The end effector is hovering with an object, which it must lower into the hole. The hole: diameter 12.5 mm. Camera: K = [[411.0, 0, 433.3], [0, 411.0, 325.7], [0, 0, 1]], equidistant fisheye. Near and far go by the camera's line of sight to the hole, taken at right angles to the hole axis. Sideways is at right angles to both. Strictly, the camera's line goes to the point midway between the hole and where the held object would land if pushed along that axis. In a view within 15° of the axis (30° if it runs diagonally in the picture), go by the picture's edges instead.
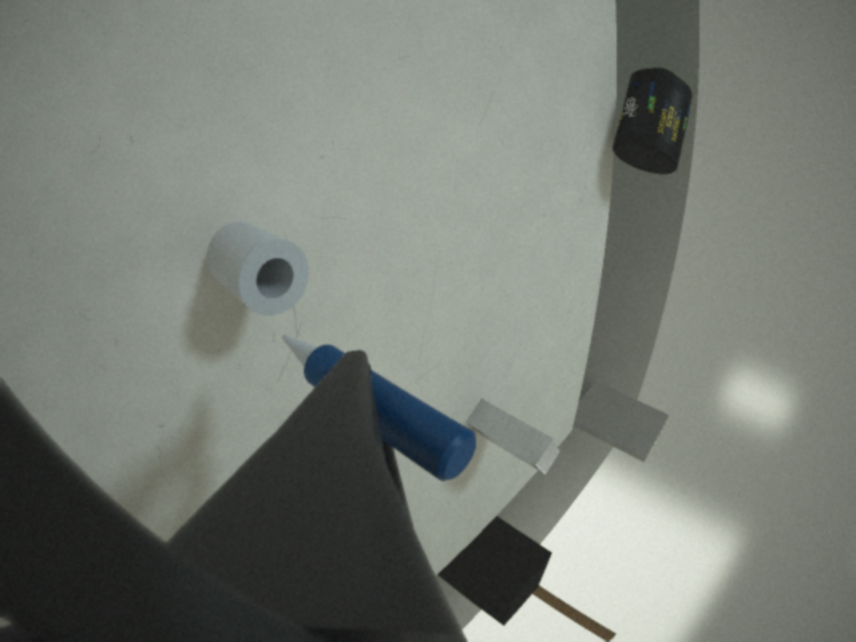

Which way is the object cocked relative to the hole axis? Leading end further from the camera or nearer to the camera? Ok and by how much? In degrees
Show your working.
Leading end at [284, 337]
50 mm back along its center line: [409, 425]
If it were straight, that would be at [402, 429]
The difference has a component of 4.2 px further from the camera
At about 2.74 px/mm, that's 4.2 / 2.74 = 1.5 mm
Its tail end leans asin(1.5 / 50) = 2° that way, so its leading end points nearer to the camera
Answer: Nearer, 2°

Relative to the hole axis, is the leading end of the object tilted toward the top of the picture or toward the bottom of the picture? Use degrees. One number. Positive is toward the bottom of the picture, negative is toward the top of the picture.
2
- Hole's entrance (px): [275, 278]
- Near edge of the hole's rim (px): [261, 266]
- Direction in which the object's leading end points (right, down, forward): [-0.74, -0.34, 0.58]
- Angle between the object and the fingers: 45°
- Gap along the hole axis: 12.2 mm
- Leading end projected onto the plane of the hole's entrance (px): [266, 322]
